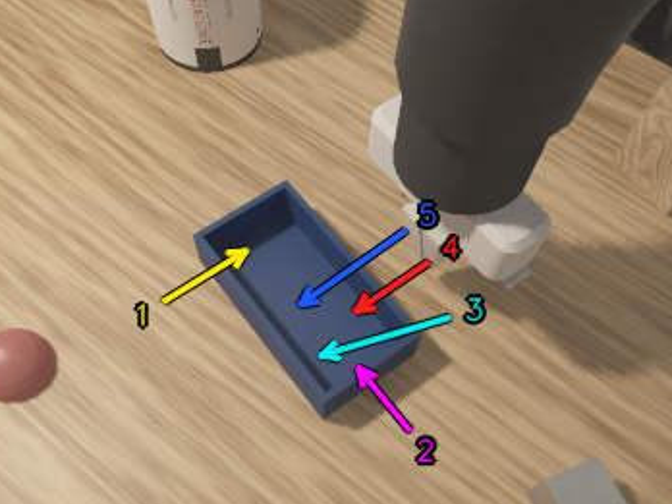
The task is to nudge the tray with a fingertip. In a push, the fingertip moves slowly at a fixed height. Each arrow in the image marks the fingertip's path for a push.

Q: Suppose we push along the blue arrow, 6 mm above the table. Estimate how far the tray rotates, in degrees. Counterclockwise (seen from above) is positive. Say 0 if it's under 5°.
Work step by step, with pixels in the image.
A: The push goes from (404, 231) to (300, 304).
In the image, it goes mostly left.
The center of mass is at (303, 298).
The push's line passes through the center of mass.
Pushing left, through the center of mass, slides it with almost no turn.
Answer: 0
